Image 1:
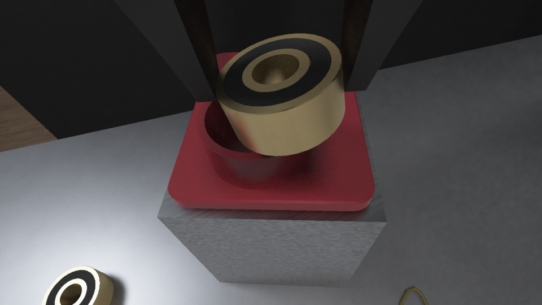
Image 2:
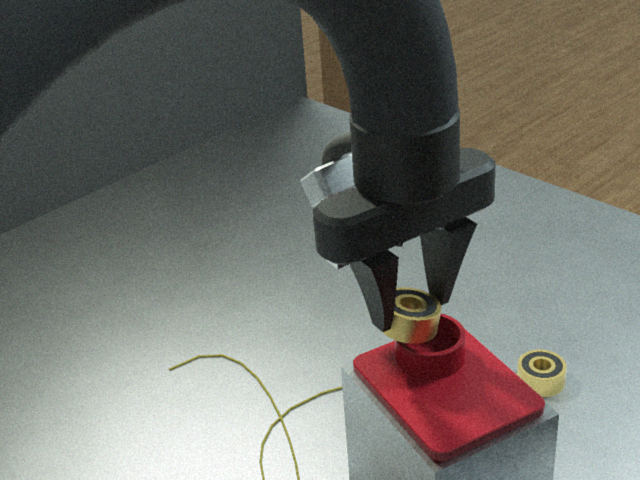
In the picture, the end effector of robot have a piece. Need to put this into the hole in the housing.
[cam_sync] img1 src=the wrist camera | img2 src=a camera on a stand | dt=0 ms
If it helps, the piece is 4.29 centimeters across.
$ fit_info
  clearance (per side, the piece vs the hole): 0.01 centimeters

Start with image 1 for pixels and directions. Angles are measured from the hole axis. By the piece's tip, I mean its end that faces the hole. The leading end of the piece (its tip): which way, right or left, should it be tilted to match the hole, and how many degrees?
Left, 10°
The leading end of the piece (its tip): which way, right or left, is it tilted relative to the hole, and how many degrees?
Right, 10°
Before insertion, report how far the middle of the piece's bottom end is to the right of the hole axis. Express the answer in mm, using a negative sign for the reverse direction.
+13.4
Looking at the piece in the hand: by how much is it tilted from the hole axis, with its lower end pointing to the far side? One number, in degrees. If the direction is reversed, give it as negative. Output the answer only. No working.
-2
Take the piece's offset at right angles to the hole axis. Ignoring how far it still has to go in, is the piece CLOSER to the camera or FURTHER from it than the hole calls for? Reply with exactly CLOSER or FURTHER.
CLOSER
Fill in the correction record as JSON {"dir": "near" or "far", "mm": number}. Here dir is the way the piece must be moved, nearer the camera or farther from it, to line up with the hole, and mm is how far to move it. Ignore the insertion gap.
{"dir": "far", "mm": 9.4}
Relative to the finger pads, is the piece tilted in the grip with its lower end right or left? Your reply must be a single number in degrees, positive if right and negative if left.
+11
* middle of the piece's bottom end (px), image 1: [287, 111]
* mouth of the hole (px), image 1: [254, 113]
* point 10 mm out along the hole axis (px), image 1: [251, 94]
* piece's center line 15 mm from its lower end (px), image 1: [278, 79]
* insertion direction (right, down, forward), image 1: [0.07, 0.62, 0.78]
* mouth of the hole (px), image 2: [430, 333]
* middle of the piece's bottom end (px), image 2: [407, 326]
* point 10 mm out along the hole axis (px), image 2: [430, 322]
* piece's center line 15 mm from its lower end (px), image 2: [410, 308]
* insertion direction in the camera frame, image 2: [0.07, 0.84, 0.54]
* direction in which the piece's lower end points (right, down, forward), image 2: [-0.10, 0.88, 0.47]
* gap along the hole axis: 7.6 mm
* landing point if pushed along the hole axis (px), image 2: [407, 334]
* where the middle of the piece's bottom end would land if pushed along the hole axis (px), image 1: [287, 125]
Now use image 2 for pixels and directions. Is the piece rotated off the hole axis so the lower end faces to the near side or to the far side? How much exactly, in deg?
near side, 5 deg
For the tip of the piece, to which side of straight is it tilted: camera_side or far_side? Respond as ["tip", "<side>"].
["tip", "camera_side"]
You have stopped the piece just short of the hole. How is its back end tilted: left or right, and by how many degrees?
Right, 9°
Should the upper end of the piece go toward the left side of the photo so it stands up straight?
Yes
